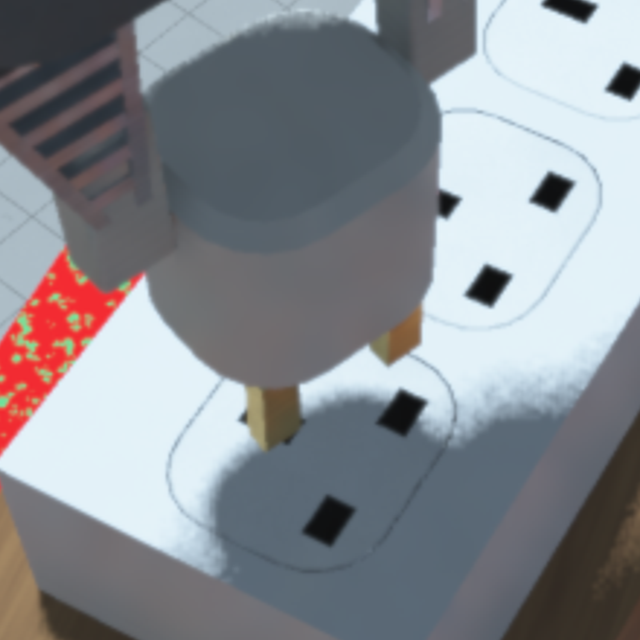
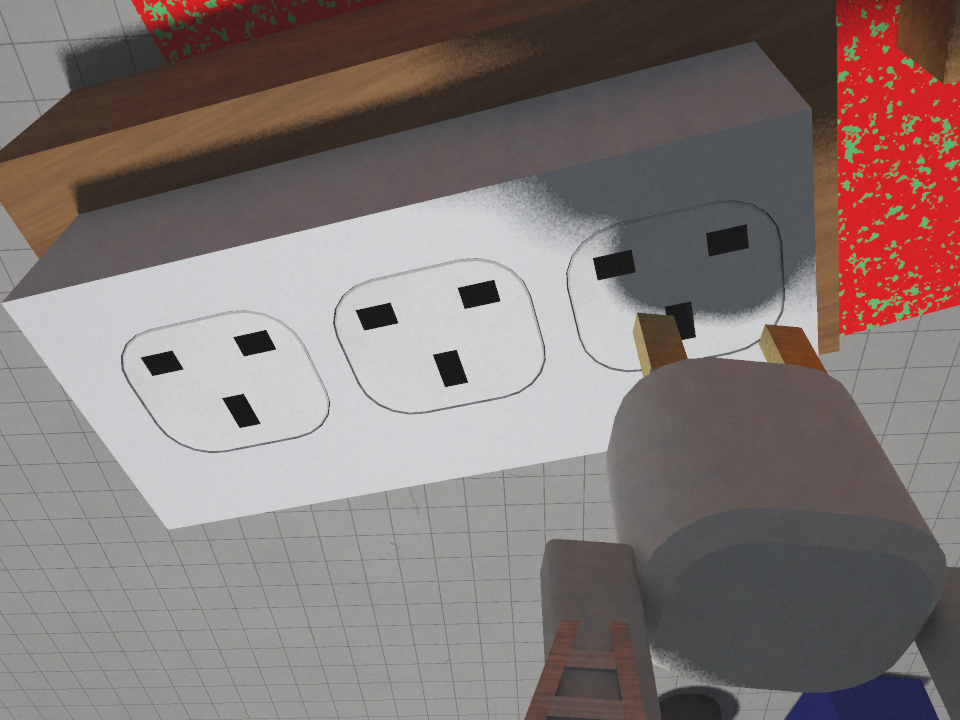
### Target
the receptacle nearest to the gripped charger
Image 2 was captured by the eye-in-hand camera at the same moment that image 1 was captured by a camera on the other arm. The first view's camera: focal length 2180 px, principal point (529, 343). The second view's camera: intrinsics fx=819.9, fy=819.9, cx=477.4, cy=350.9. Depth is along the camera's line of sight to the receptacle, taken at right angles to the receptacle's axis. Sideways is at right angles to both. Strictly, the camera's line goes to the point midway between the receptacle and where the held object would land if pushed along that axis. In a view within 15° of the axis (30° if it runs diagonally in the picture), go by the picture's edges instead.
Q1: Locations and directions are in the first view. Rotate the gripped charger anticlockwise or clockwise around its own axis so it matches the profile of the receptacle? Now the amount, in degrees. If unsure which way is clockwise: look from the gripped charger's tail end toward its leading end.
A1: Anticlockwise, 20 degrees
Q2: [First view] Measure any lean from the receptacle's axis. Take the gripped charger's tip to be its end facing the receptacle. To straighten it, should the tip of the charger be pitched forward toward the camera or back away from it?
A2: The tip should be pitched forward toward the camera.
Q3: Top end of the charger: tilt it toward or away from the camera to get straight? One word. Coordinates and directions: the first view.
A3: away
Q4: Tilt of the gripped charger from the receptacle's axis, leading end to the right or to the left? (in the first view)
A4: Left
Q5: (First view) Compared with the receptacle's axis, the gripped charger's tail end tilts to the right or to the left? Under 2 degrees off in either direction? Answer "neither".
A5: Right
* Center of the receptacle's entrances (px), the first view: (313, 440)
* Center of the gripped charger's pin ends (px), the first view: (294, 346)
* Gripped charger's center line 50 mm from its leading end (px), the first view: (285, 132)
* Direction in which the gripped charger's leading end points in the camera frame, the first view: [-0.07, 0.54, 0.84]
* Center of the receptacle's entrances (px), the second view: (676, 292)
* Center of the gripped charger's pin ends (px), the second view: (702, 373)
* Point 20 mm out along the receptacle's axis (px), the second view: (695, 352)
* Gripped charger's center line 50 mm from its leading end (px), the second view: (780, 597)
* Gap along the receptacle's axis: 25 mm
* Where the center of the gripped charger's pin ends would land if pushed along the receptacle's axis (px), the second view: (677, 296)
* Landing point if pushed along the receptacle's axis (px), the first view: (306, 438)
